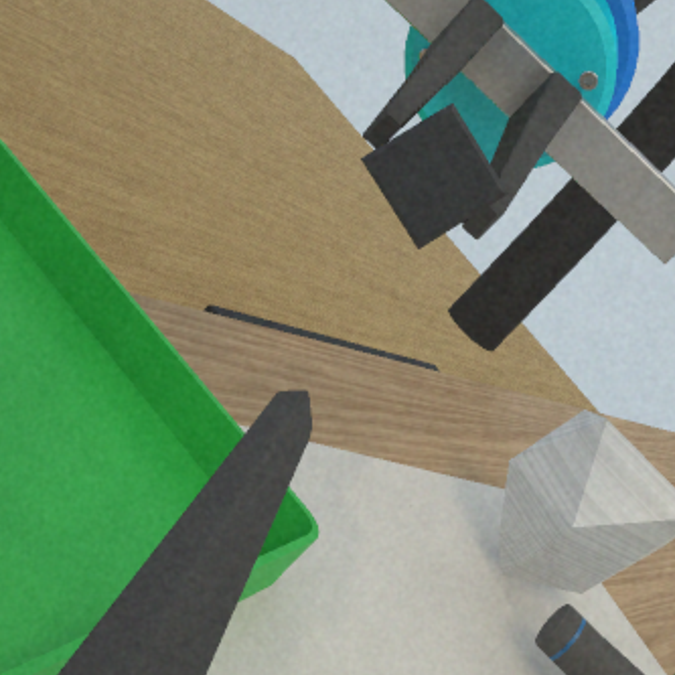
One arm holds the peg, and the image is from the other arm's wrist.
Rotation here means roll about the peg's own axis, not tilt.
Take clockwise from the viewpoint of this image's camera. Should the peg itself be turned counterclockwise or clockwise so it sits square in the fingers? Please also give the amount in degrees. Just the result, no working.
16° counterclockwise
